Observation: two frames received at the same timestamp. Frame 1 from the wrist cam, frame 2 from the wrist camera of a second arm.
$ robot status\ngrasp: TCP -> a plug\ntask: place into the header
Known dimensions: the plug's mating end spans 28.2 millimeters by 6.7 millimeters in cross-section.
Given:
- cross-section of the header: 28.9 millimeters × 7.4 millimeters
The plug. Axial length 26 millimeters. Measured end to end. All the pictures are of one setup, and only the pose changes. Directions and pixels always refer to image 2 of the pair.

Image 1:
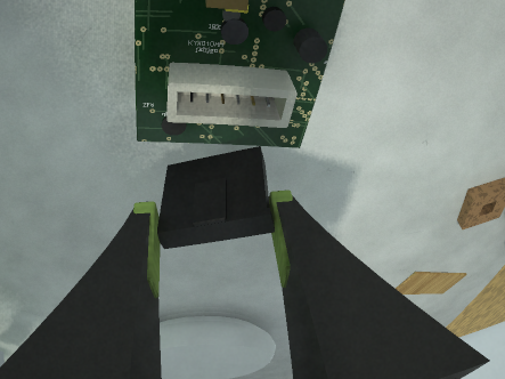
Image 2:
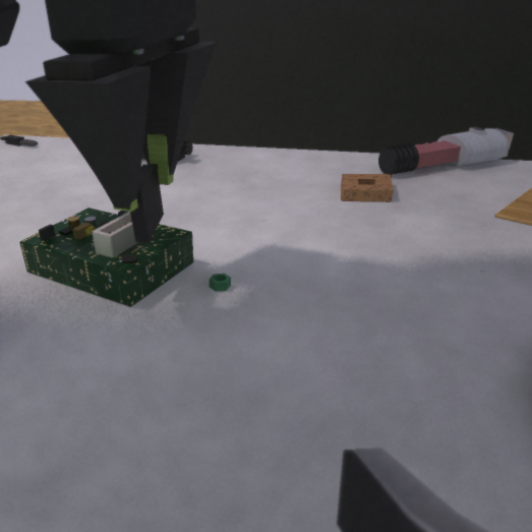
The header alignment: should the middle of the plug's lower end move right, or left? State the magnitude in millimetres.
left, 13.3 mm
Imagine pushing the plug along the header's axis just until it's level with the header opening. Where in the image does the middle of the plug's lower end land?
(150, 230)
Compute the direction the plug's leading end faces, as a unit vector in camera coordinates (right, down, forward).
[0.13, 0.75, 0.65]

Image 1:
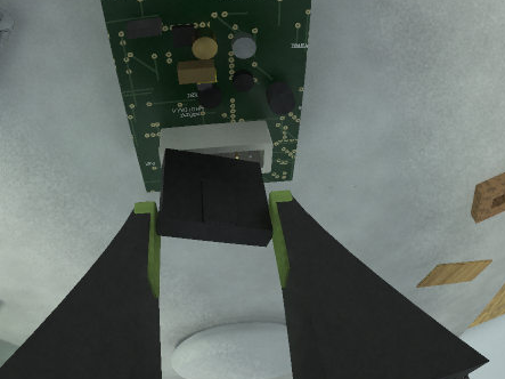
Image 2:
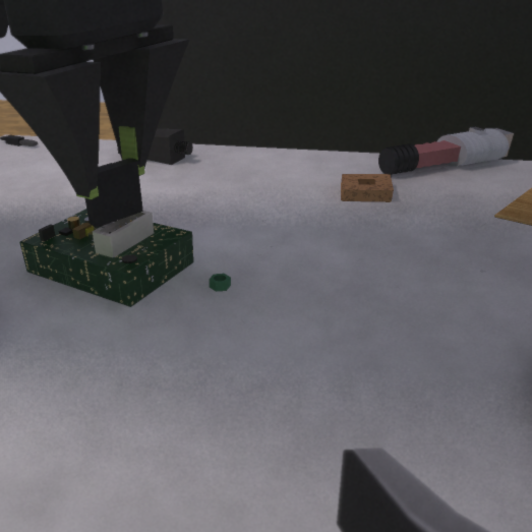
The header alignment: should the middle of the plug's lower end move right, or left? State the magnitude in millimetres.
right, 2.9 mm
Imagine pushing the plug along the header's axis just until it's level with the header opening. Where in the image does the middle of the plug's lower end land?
(117, 222)
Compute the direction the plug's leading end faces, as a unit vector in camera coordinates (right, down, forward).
[0.08, 0.79, 0.61]

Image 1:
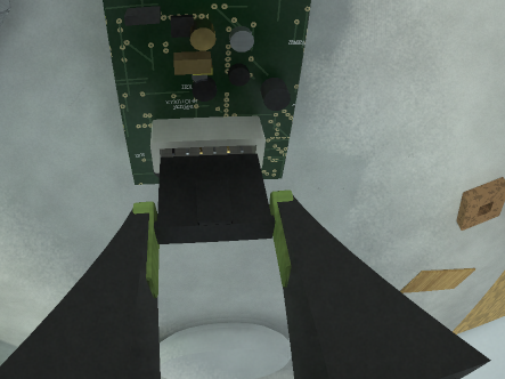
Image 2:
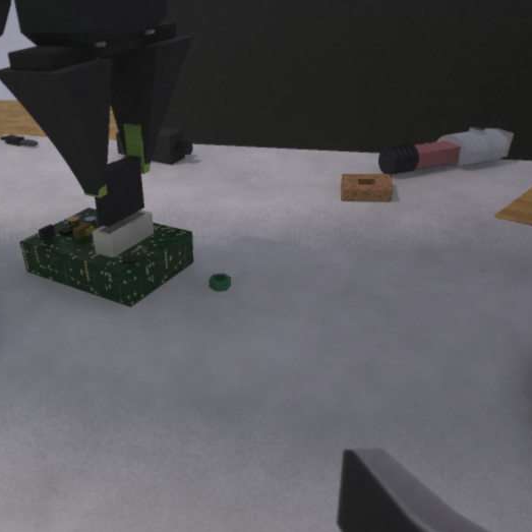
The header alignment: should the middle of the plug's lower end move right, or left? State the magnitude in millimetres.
0.0 mm
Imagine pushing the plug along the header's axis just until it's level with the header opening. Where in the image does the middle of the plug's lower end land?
(122, 221)
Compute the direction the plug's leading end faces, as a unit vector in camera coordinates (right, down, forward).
[0.07, 0.79, 0.60]

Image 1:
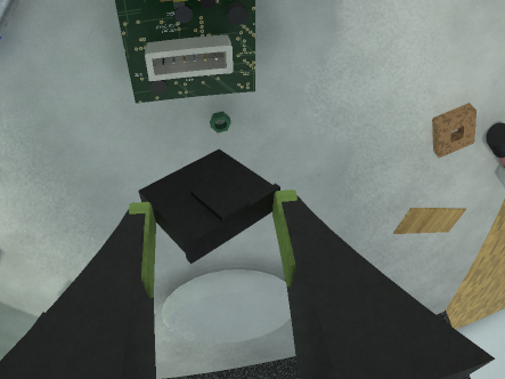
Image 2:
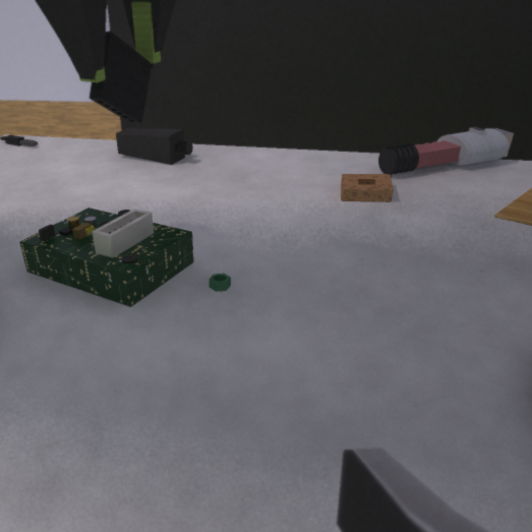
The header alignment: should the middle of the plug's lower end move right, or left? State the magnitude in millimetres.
left, 3.3 mm
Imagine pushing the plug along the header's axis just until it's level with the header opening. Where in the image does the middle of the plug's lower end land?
(130, 229)
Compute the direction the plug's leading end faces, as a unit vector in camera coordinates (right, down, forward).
[-0.18, 0.98, 0.13]

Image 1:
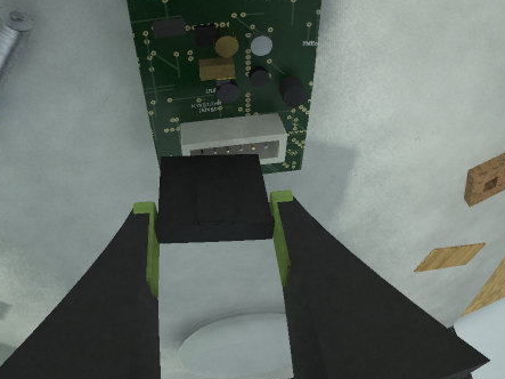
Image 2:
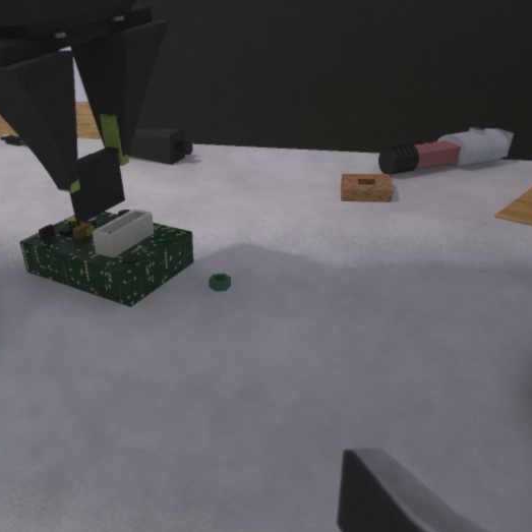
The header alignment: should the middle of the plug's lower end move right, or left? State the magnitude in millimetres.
right, 10.1 mm
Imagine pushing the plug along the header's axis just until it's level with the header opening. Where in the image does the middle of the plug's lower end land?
(103, 226)
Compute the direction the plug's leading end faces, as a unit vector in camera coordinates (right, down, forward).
[0.10, 0.77, 0.63]
